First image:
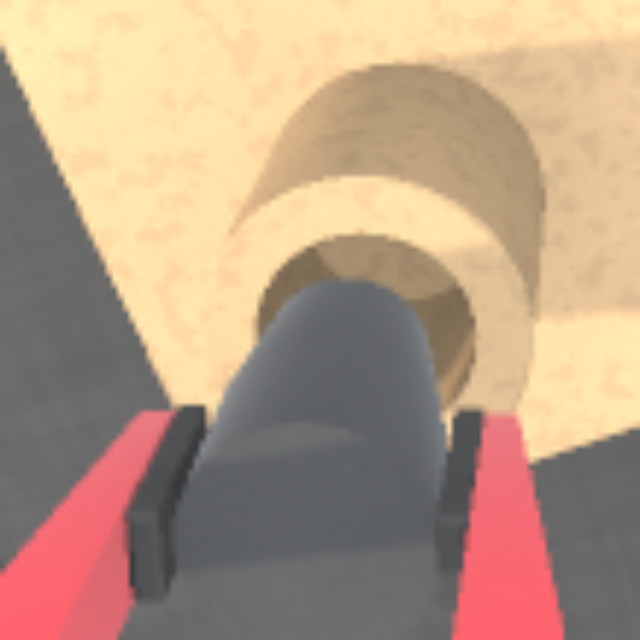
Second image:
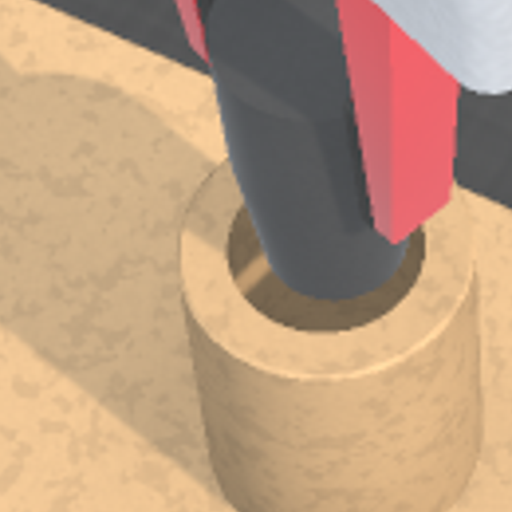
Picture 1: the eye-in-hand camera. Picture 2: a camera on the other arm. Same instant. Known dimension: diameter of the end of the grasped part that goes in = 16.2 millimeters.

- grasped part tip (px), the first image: [348, 353]
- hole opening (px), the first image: [365, 338]
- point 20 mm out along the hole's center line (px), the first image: [334, 449]
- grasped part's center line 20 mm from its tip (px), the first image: [323, 472]
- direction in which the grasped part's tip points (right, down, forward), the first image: [0.01, -0.46, 0.89]
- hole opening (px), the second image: [326, 246]
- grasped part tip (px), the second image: [335, 239]
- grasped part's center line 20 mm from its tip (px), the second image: [322, 106]
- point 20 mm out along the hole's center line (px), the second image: [313, 121]
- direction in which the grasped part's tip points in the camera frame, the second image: [-0.03, 0.55, 0.83]
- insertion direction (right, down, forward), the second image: [-0.03, 0.53, 0.85]
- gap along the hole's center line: 2 mm
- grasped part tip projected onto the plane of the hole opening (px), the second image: [337, 252]
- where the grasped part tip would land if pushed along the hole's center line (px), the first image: [351, 342]
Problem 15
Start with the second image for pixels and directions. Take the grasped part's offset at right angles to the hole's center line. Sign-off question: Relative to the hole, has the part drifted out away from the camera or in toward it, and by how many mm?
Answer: In toward the camera, 1 mm
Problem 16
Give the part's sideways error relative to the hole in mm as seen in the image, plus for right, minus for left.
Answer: +1 mm
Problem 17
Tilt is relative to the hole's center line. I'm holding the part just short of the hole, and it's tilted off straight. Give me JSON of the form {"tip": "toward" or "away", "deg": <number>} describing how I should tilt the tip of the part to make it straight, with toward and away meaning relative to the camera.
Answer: {"tip": "away", "deg": 1.8}
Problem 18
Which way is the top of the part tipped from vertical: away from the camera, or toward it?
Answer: away
